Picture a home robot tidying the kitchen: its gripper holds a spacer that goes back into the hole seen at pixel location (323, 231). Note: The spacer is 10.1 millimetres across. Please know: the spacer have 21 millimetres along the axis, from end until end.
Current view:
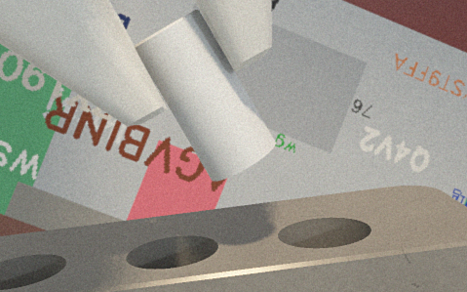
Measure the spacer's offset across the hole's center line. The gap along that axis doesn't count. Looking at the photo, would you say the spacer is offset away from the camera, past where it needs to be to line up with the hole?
No
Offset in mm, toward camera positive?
2.5 mm
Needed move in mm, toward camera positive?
-2.5 mm
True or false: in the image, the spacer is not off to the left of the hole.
False
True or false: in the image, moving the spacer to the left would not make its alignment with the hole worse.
False
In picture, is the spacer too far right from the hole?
No
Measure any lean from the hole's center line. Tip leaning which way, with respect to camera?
Away from the camera.
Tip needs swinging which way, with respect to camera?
Toward the camera.
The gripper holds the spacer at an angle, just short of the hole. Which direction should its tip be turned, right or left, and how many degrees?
Left, 23 degrees
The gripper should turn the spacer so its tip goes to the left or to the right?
So the tip goes to the left.
